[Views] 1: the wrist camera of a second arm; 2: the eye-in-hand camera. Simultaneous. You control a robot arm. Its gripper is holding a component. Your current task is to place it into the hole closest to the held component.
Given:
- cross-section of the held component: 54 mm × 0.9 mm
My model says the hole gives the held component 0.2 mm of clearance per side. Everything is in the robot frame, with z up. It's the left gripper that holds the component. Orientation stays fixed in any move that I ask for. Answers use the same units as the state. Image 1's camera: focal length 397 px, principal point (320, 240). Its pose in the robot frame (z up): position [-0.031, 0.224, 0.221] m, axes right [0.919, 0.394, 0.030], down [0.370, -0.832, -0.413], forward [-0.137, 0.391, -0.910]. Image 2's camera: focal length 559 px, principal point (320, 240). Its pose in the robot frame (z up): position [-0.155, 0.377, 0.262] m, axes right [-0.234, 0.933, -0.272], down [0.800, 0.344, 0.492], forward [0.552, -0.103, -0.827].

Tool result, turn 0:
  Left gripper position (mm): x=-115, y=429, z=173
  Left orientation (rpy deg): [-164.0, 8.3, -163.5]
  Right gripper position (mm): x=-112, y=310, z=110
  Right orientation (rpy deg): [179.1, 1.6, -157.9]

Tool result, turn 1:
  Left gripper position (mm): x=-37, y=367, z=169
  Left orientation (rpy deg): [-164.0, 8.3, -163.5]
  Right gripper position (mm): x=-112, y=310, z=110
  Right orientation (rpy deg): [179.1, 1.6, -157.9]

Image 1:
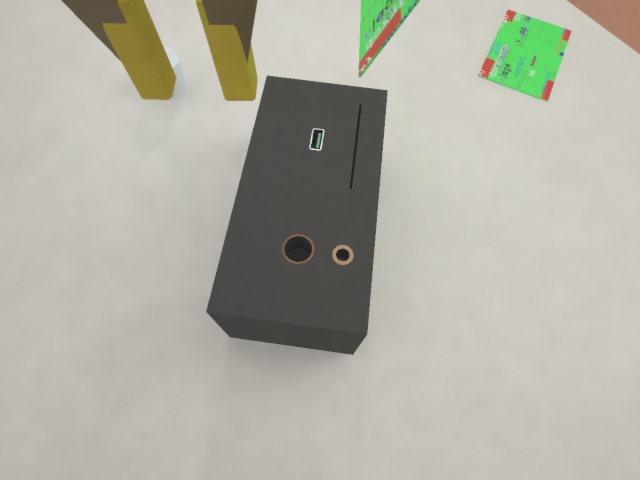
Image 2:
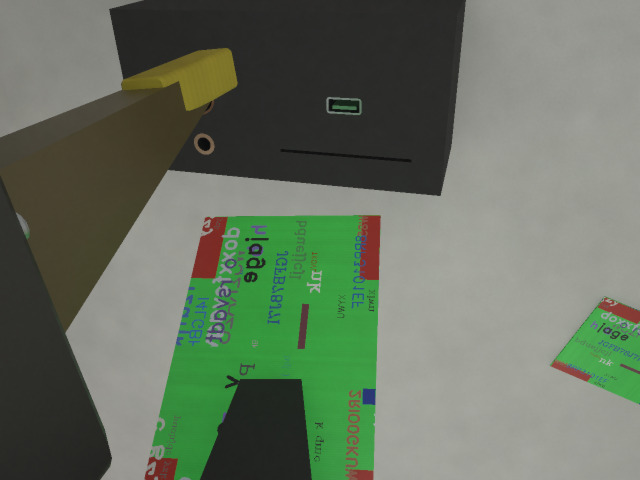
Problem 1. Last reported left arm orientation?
[-164.0, 8.3, -163.5]
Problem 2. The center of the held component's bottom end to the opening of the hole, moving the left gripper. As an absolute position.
x=-32, y=369, z=104
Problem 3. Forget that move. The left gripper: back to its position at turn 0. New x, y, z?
x=-115, y=429, z=173
